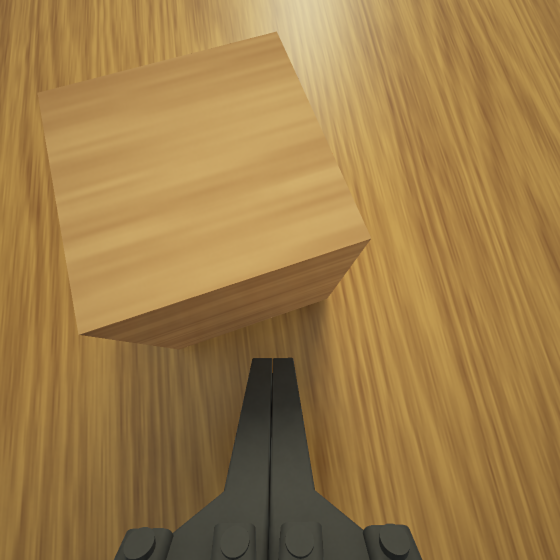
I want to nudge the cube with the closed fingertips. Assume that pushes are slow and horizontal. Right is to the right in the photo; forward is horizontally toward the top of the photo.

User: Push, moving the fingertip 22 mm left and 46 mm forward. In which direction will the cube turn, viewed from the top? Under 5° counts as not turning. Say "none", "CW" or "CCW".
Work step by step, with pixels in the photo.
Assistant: The push goes from (273, 383) to (216, 259).
In the photo, it goes mostly up.
The center of mass is at (218, 221). Projected to the push's height, it's at (228, 243).
The push's line passes left of the center of mass.
Pushing up, left of the center of mass, turns it clockwise.
Answer: CW
